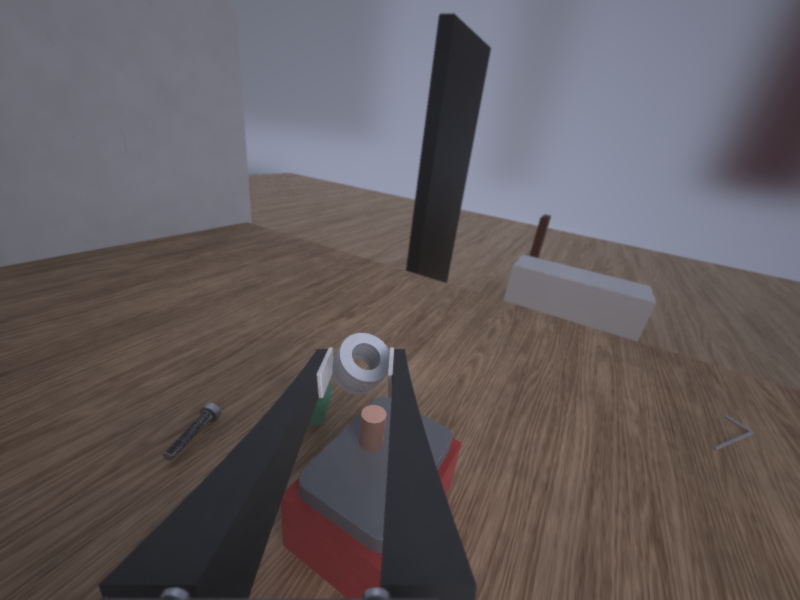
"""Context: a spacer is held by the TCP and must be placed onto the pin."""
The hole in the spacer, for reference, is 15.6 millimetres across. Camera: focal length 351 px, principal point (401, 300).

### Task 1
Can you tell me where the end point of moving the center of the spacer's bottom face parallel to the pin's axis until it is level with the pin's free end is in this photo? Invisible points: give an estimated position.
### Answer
(353, 412)

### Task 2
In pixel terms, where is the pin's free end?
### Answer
(374, 413)

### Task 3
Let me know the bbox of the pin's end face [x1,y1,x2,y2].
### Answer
[361, 404, 386, 423]

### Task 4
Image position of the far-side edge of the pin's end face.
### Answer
(374, 405)

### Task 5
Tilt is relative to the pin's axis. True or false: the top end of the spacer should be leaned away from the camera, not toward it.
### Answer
True

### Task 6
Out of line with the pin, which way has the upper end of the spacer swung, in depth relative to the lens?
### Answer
Toward the lens

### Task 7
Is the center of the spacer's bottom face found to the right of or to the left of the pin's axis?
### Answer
left

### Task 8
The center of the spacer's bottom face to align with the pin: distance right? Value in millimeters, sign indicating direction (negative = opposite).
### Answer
12.0

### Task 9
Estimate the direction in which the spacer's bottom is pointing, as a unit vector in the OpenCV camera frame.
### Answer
[-0.40, 0.59, 0.71]

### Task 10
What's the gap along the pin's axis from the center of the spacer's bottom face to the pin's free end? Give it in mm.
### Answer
30.4 mm

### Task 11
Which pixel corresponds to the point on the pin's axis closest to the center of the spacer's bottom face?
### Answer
(378, 372)

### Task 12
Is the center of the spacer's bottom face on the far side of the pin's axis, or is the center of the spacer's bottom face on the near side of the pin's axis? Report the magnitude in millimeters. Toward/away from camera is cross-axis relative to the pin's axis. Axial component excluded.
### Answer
0.1 mm to the near side

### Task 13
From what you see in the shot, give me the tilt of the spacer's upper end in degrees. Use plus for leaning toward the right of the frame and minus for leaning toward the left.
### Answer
17°

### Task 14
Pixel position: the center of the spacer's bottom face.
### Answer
(356, 370)
